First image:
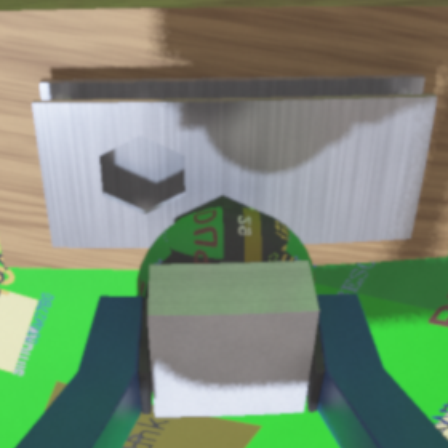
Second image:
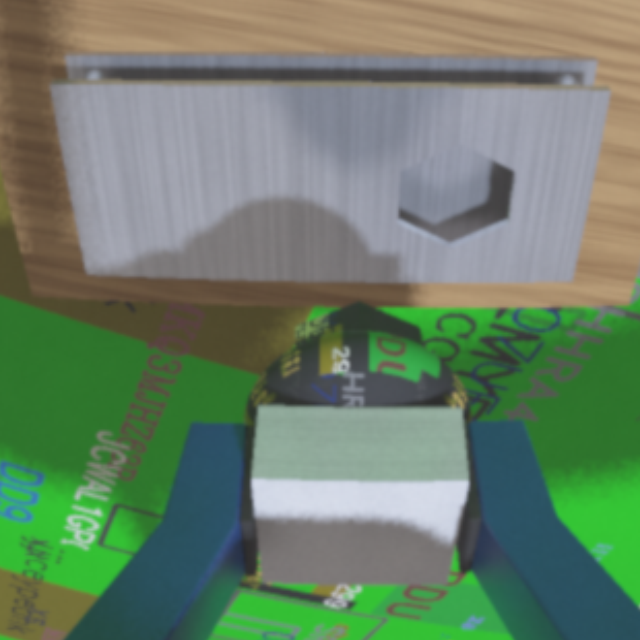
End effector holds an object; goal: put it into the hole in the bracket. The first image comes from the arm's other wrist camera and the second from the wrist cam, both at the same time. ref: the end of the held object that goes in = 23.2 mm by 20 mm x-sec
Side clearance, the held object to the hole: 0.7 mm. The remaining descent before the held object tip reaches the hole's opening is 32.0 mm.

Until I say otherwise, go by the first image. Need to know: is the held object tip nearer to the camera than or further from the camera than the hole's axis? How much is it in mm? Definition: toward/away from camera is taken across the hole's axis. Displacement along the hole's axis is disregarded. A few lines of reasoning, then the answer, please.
The first image: tip at (221, 236), hole at (142, 176)
The second image: tip at (357, 348), hole at (456, 198)
Let g be the gap along the axis, d the offset away from the first image's camera, and s the offset to the right in the first image
s ≈ 18.2 mm
In the first image it looks 11.5 mm out along the axis: 0.58 g + 0.81 d - 0.07 s = 11.5
In the second image it looks 22.1 mm out along the axis: 0.62 g - 0.77 d - 0.17 s = 22.1
Solving: g = 31.9 mm, d = -7.1 mm
So: nearer, 7.1 mm

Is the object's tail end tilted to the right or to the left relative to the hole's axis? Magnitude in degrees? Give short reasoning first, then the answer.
Tip at (221, 236)
30 mm back along its center line: (229, 341)
If it were straight, that would be at (229, 341)
The difference has a component of 0.0 px to the right
At about 5.57 px/mm, that's 0.0 / 5.57 = 0.0 mm
Its tail end leans asin(0.0 / 30) = 0° that way
So: 0°

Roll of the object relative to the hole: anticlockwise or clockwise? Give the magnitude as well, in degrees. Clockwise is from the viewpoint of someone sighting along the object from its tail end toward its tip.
0°

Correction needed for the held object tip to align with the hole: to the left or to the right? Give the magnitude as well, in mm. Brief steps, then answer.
Tip at (221, 236), hole at (142, 176)
Gap along the axis ≈ 32.0 mm
Pushed straight in, it lands at (215, 153)
Its miss has a component of 73.0 px to the right
Scale that way ≈ 4.0 px/mm
Offset = 73.0 / 4.0 = 18.2 mm
So: left, 18.2 mm
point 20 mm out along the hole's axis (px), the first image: (139, 226)
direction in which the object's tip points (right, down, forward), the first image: [-0.02, -0.44, 0.90]
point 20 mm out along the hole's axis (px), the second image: (466, 270)
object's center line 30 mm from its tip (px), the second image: (357, 499)
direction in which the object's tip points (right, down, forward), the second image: [0.03, -0.54, 0.84]
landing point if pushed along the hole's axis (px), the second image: (357, 225)
